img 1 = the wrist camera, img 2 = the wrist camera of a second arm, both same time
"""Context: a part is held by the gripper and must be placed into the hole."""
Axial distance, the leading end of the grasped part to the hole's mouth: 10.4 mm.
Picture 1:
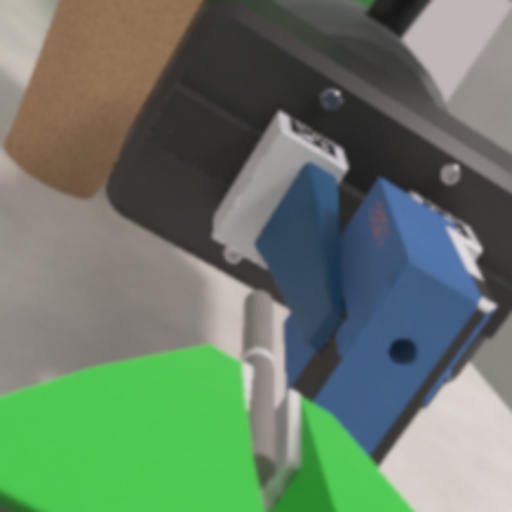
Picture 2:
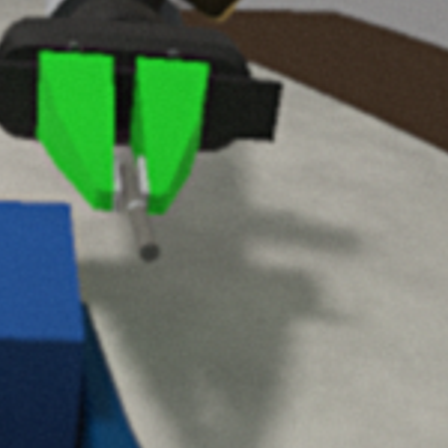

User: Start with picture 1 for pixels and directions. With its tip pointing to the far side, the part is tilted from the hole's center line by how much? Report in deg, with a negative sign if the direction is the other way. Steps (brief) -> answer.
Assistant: If it were straight, the part would be seen about 22° from end-on
It's seen about 22° from end-on
Its rear end leans 22 - 22 = 0°
=> 0

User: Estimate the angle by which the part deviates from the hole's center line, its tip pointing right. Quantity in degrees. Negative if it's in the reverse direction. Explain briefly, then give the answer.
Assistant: Tip at (258, 304)
30 mm back along its center line: (257, 395)
If it were straight, that would be at (257, 395)
The difference has a component of 0.0 px right
At about 8.09 px/mm, that's 0.0 / 8.09 = 0.0 mm
Its rear end leans asin(0.0 / 30) = 0° that way
=> 0

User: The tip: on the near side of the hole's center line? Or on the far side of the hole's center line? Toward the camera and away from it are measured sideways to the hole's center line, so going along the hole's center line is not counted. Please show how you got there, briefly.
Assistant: Picture 1: tip at (258, 304), hole at (402, 352)
Picture 2: tip at (149, 253), hole at (21, 267)
Let g be the gap along the axis, d the offset away from picture 1's camera, and s the offset to the right in picture 1
s ≈ -21.1 mm
In picture 1 it looks -12.7 mm out along the axis: 0.43 g + 0.89 d + 0.12 s = -12.7
In picture 2 it looks 4.2 mm out along the axis: 0.48 g - 0.68 d + 0.56 s = 4.2
Solving: g = 10.2 mm, d = -16.4 mm
=> near side

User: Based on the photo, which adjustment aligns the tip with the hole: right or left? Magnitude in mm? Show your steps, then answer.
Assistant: Tip at (258, 304), hole at (402, 352)
Gap along the axis ≈ 10.4 mm
Pushed straight in, it lands at (258, 279)
Its miss has a component of 131.6 px left
Scale that way ≈ 6.23 px/mm
Offset = 131.6 / 6.23 = 21.1 mm
=> 21.1 mm right
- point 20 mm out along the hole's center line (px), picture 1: (418, 409)
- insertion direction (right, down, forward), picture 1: [-0.05, -0.37, 0.93]
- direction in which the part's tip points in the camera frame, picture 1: [-0.05, -0.37, 0.93]
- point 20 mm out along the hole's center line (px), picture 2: (23, 223)
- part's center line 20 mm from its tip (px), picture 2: (137, 213)
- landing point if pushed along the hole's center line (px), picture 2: (156, 277)

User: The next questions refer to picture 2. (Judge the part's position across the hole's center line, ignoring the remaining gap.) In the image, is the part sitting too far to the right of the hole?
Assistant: Yes

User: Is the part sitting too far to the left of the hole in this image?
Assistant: No
